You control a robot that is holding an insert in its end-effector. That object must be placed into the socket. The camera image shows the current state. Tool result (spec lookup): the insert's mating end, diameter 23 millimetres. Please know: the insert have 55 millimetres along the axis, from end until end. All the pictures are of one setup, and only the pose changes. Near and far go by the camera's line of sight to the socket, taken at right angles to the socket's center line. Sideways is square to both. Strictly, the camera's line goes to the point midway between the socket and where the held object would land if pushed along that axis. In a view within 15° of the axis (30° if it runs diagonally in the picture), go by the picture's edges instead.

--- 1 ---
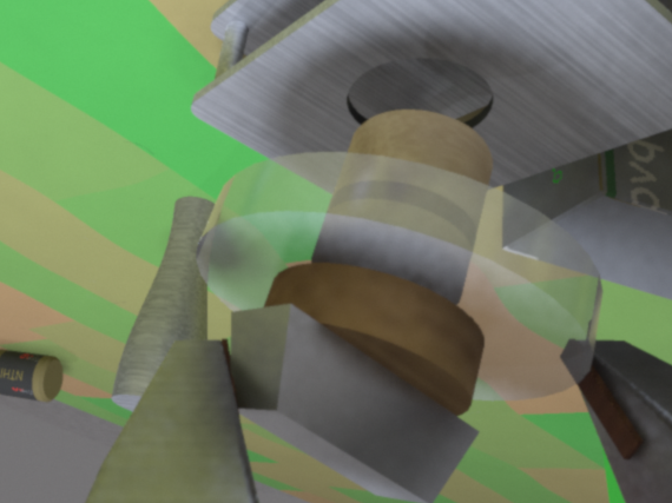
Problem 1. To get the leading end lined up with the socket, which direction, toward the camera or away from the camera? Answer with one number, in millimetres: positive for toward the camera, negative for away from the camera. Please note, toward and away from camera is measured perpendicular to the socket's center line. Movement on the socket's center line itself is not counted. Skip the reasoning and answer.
-3.9
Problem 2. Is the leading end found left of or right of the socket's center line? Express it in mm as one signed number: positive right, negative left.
+1.2

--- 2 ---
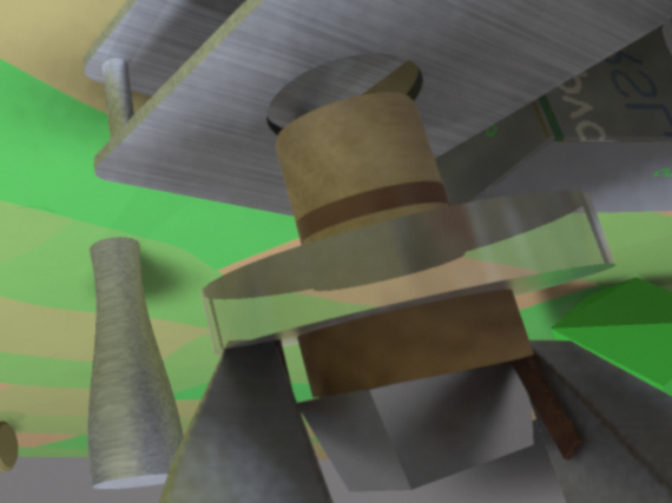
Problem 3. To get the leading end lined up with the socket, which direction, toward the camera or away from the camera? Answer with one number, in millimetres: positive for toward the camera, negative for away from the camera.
+2.1
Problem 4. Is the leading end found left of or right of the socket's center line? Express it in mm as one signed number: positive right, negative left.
-0.9
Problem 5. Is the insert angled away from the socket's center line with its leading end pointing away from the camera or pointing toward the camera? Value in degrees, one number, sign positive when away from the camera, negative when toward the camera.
-11.9

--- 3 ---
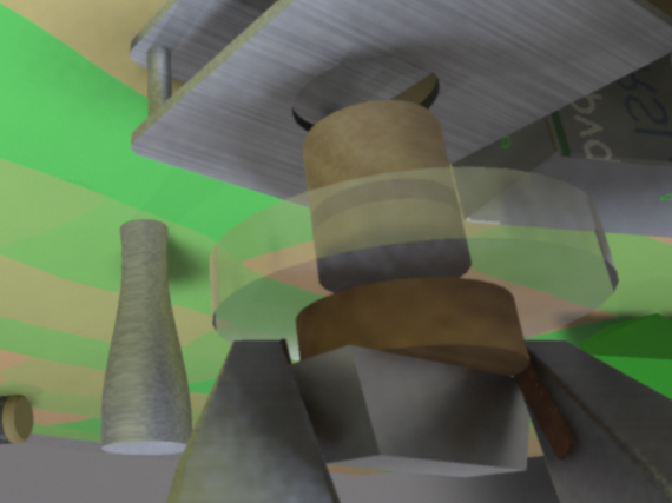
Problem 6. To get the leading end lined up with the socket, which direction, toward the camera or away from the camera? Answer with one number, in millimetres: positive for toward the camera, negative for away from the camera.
+0.4
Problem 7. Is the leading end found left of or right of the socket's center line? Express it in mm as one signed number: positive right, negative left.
-0.2
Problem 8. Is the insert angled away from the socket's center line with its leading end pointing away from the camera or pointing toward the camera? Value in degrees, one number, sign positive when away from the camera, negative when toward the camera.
-0.1

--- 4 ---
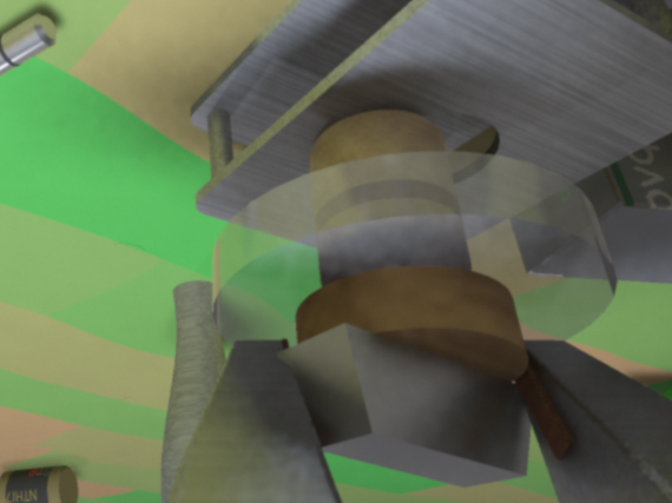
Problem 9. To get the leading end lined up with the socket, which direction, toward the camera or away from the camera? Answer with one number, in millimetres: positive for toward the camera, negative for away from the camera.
-7.3
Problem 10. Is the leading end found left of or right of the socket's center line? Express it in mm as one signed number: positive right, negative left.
-8.1
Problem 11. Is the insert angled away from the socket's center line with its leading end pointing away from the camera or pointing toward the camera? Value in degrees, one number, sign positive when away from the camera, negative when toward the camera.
+2.4

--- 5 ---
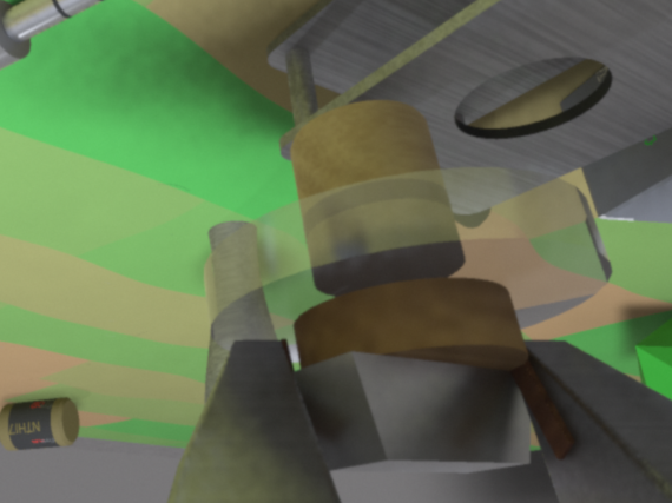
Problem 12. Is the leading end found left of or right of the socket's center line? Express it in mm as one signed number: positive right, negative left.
-28.3
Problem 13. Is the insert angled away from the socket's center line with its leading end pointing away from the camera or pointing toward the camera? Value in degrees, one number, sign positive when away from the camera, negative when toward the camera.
-1.2

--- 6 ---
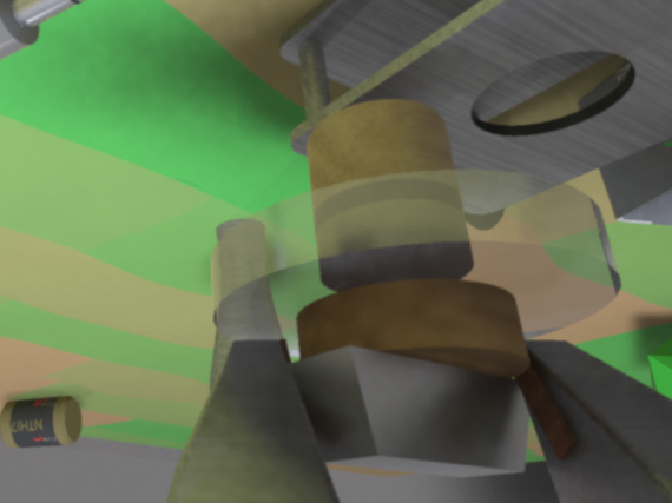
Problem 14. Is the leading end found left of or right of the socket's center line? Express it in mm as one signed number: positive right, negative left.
-28.1
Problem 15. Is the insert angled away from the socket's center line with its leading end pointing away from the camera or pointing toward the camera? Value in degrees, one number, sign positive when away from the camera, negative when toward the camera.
-0.4

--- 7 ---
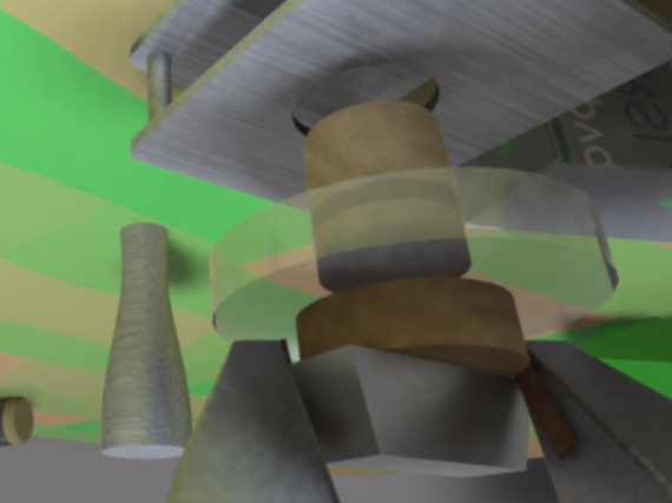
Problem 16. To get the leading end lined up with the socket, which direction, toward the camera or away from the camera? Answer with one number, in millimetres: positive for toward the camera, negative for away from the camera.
0.0
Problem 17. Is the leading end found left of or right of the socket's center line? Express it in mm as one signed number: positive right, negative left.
0.0
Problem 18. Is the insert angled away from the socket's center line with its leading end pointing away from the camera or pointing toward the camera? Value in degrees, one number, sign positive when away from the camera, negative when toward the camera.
0.0

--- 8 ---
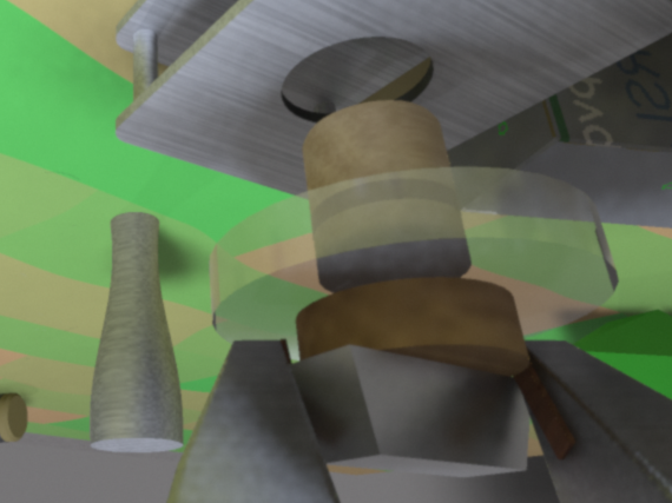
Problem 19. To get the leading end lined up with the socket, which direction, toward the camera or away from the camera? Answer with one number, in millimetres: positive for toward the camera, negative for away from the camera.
+6.3
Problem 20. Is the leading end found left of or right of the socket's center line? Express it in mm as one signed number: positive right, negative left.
+0.8
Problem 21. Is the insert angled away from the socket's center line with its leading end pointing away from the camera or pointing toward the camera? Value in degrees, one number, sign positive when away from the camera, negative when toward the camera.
0.0
